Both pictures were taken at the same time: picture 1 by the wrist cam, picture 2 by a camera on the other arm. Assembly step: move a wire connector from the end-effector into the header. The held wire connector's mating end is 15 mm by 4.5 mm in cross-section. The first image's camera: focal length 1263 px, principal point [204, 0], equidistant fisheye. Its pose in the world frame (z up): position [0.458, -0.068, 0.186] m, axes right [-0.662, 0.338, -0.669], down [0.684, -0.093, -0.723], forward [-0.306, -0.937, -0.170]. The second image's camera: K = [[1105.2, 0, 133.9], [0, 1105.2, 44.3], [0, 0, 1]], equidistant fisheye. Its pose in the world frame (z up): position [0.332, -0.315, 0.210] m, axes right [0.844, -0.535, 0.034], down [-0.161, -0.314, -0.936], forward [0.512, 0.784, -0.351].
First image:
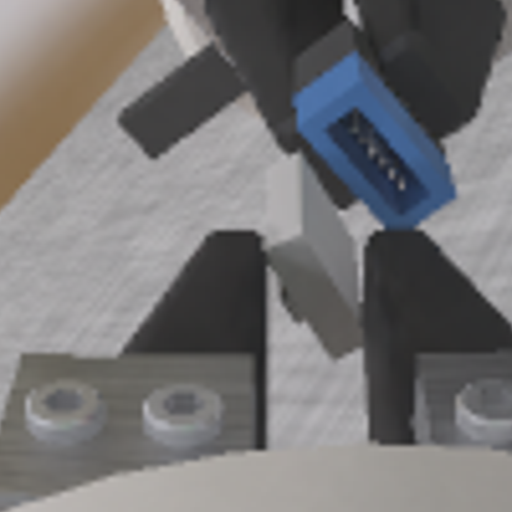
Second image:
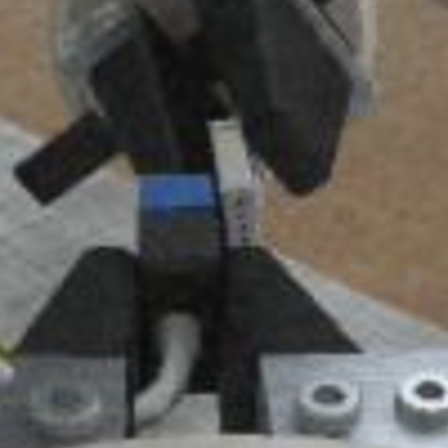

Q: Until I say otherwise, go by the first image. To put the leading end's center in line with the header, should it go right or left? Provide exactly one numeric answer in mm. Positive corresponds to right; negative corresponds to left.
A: 8.7
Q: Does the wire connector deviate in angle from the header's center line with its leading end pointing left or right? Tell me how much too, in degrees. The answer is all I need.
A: 0°
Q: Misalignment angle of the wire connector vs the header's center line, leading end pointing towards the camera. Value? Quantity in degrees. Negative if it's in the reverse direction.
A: 0
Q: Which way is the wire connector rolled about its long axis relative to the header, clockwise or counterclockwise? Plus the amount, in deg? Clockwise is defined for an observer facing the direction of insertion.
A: 10° clockwise
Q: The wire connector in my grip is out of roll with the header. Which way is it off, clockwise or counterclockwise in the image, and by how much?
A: Clockwise, by 10°.
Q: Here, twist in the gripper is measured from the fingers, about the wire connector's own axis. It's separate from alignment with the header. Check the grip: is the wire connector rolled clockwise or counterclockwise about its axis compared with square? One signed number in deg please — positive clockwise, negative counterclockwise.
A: -28
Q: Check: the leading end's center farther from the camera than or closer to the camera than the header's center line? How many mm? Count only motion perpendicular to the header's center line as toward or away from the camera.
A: 4.7 mm farther
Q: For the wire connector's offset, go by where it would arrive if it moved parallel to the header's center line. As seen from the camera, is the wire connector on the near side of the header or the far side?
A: far
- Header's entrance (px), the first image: [378, 162]
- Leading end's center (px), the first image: [312, 204]
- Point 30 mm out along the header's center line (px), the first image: [399, 290]
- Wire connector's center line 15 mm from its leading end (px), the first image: [315, 265]
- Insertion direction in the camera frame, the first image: [0.05, -0.32, 0.95]
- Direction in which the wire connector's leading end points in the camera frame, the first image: [0.05, -0.32, 0.95]
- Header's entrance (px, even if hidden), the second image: [173, 239]
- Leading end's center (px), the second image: [244, 234]
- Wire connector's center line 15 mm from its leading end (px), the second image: [236, 188]
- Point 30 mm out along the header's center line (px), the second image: [169, 152]
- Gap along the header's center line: 0.2 mm
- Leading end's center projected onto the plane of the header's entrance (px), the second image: [244, 235]
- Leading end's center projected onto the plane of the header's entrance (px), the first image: [312, 203]
